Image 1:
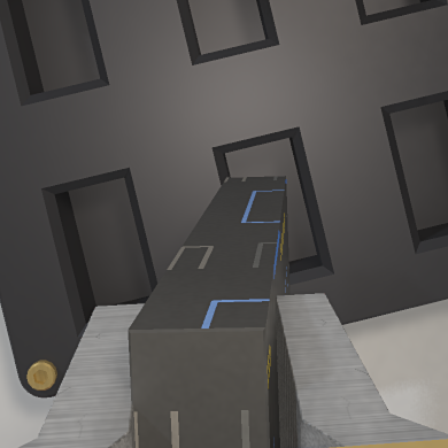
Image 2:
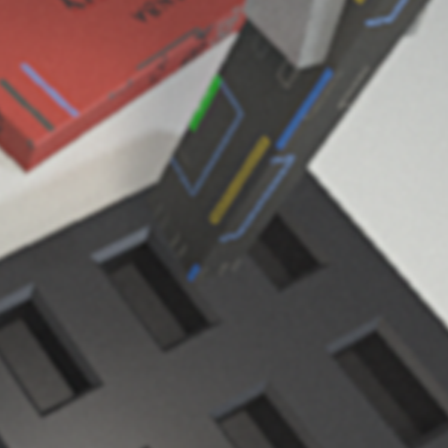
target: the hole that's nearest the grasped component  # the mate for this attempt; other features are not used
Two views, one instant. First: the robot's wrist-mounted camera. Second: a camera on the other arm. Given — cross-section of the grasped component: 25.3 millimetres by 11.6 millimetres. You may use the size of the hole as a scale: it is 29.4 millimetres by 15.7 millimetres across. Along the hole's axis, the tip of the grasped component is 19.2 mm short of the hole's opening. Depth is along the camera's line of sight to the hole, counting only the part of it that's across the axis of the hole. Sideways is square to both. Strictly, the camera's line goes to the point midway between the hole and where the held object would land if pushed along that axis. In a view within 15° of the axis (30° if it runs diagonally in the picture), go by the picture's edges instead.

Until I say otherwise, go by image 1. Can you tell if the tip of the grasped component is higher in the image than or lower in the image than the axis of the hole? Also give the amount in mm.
Lower, 3.3 mm
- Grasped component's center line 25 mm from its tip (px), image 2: (228, 171)
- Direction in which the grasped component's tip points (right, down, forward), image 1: [0.05, -0.07, 1.00]
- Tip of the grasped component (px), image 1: (258, 241)

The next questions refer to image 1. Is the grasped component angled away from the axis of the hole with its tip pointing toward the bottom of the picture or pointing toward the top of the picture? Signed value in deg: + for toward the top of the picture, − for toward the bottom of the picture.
3.3

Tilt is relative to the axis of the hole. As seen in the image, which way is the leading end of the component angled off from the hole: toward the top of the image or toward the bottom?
top
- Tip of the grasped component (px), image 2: (187, 236)

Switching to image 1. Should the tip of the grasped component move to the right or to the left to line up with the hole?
Right
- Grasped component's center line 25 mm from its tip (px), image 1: (250, 275)
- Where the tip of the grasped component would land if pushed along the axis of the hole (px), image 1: (256, 226)
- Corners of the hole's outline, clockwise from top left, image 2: (100, 258), (147, 234), (213, 319), (165, 344)
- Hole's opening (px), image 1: (273, 211)
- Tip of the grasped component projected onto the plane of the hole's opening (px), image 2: (163, 274)

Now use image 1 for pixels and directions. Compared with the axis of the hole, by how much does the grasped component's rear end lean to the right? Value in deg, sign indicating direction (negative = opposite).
-4.3

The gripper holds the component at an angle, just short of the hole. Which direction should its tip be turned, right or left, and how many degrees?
Left, 4.3 degrees
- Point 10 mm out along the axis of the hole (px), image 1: (275, 217)
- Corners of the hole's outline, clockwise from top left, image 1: (222, 154), (292, 137), (323, 267), (254, 284)

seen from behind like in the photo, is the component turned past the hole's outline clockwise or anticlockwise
clockwise

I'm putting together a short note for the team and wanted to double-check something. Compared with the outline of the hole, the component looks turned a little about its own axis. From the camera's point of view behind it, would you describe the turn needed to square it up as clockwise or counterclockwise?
Counterclockwise
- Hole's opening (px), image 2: (156, 288)

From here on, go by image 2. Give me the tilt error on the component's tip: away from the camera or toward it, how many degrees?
Toward the camera, 5.4°
